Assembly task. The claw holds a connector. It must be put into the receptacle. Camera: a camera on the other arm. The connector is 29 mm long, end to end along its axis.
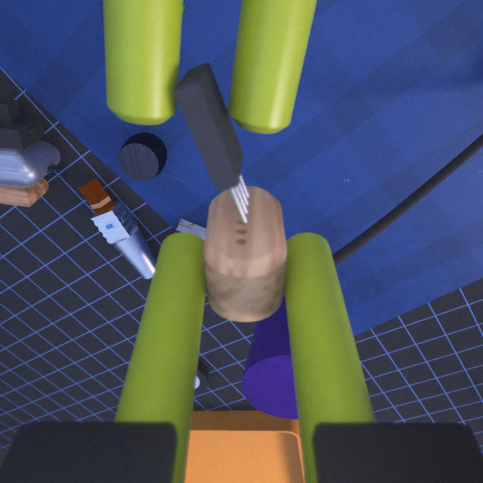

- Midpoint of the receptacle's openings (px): x=241, y=226
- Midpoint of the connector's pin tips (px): x=245, y=207
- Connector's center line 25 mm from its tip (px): x=200, y=95
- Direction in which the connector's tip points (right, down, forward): [0.33, 0.78, 0.54]
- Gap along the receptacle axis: 3.9 mm
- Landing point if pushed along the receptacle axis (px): x=245, y=222
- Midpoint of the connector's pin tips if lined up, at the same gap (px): x=241, y=211
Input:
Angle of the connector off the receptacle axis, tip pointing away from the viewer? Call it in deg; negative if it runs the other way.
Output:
-4
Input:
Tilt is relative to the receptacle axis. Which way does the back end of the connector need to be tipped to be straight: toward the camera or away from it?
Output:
The back end needs to be tipped toward the camera.
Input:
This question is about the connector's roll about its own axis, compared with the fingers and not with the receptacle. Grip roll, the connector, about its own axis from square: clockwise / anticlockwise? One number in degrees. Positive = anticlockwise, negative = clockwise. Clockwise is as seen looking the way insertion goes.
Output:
-19
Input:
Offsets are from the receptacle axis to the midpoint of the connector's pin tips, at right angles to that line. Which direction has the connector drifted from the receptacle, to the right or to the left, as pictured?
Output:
It has drifted to the right.
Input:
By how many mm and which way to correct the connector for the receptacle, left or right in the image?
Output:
0.9 mm left
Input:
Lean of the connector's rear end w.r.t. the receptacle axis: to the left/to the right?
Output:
Left
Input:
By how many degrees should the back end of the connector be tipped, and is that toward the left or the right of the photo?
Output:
19°, toward the right.
